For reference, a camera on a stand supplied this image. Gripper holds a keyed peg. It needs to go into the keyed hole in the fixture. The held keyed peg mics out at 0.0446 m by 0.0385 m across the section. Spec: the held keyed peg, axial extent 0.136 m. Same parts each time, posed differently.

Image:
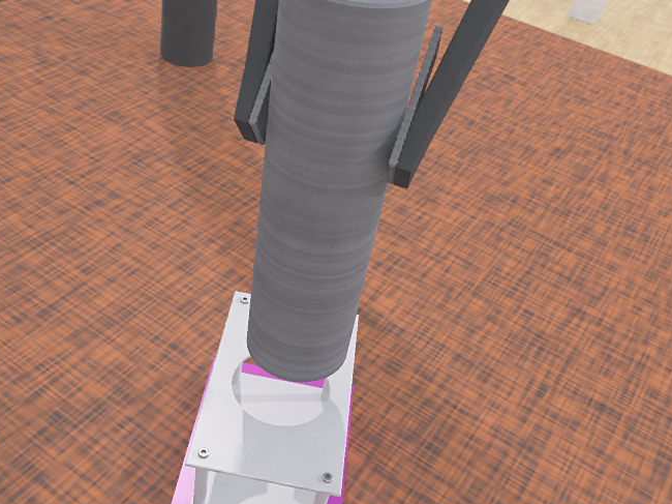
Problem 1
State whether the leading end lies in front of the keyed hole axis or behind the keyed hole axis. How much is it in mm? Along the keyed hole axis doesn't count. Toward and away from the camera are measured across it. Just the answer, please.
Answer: behind, 1 mm

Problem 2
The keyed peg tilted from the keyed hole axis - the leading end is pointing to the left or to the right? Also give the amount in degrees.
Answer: right, 1°

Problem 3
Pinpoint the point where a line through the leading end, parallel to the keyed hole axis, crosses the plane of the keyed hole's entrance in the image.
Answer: (288, 385)

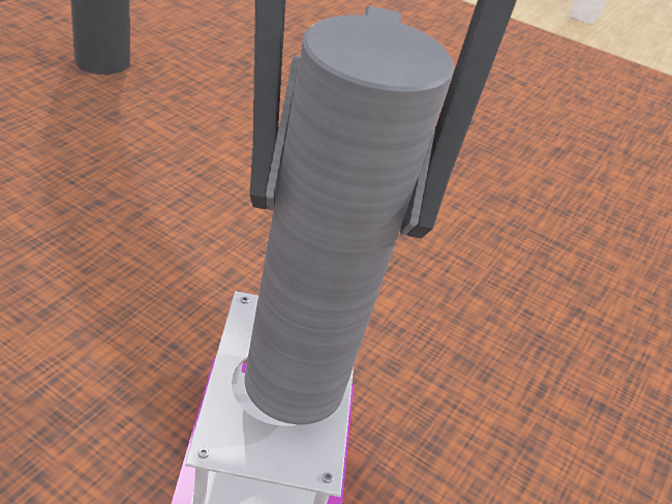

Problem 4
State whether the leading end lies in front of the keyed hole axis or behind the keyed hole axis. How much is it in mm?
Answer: in front, 8 mm

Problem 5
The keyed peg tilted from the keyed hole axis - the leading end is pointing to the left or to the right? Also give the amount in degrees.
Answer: left, 2°

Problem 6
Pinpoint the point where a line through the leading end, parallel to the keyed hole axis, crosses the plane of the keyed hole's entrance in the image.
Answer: (290, 402)

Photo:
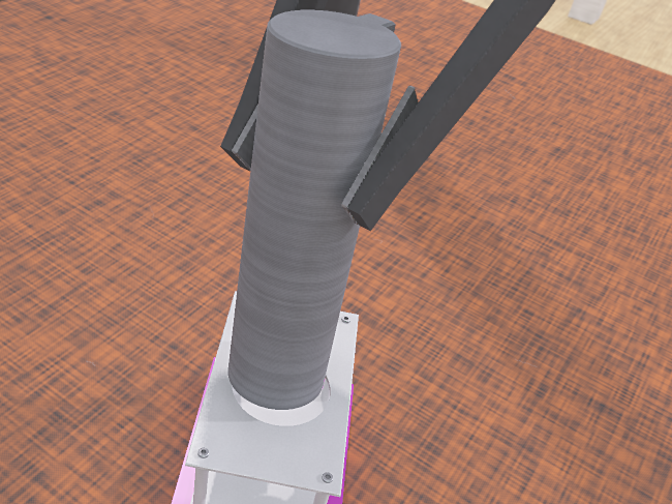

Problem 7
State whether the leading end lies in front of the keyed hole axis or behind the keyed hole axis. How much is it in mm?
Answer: behind, 1 mm

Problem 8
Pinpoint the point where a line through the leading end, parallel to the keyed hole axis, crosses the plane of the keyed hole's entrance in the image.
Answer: (274, 381)

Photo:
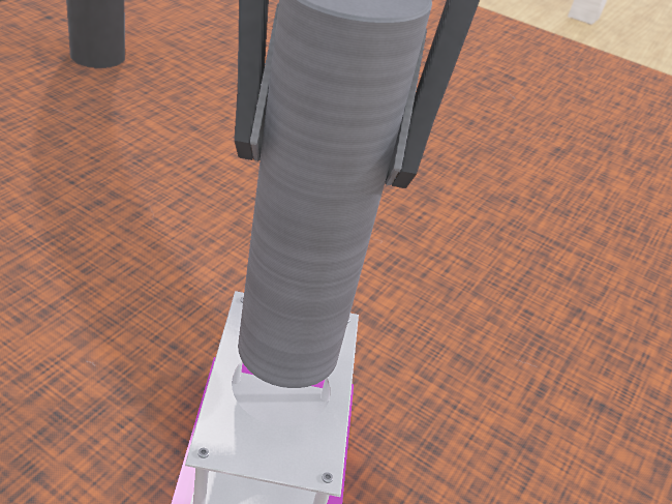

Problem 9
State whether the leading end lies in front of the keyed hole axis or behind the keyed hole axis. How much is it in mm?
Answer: 0 mm

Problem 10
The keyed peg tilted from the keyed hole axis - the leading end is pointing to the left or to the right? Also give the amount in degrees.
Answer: 0°

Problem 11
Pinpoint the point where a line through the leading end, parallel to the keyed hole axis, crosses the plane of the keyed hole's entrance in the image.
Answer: (281, 385)

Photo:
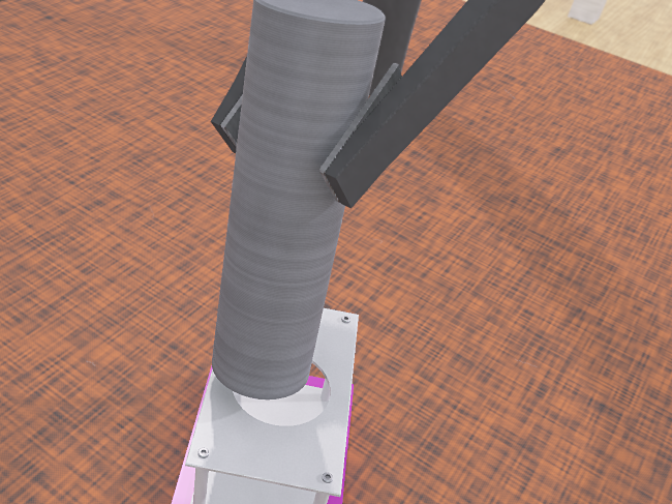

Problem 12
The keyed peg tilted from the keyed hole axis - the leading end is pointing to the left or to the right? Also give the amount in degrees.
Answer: 0°

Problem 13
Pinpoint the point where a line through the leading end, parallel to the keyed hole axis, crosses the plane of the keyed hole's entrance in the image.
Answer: (258, 382)

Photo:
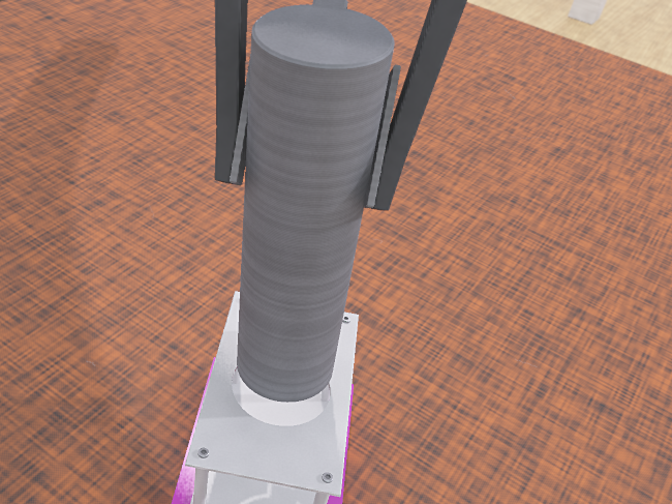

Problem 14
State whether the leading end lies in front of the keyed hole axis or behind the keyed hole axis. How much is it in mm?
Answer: behind, 5 mm

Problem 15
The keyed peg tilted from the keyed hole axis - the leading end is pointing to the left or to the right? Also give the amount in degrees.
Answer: right, 3°

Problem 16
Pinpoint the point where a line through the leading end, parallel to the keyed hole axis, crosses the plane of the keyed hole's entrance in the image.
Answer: (282, 376)

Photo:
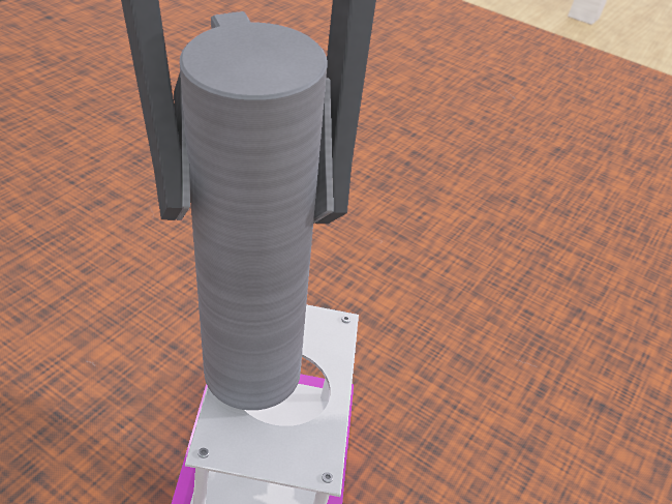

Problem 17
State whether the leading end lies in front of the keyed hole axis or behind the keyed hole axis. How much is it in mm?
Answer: behind, 2 mm

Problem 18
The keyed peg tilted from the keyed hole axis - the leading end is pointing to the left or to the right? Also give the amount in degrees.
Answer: right, 5°

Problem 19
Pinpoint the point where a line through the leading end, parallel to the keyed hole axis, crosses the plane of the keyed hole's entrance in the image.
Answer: (251, 377)

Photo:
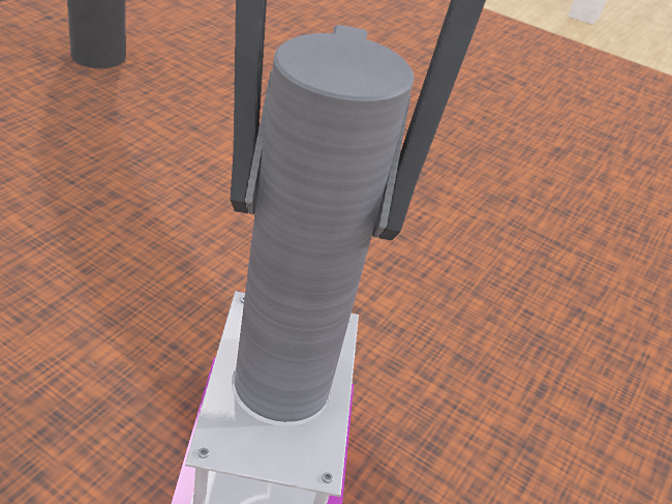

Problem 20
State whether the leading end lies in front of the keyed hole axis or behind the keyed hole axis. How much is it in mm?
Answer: 0 mm

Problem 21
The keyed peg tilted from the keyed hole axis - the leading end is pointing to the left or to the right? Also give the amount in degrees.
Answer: 0°

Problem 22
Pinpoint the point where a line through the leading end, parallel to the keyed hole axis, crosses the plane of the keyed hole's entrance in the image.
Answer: (281, 385)
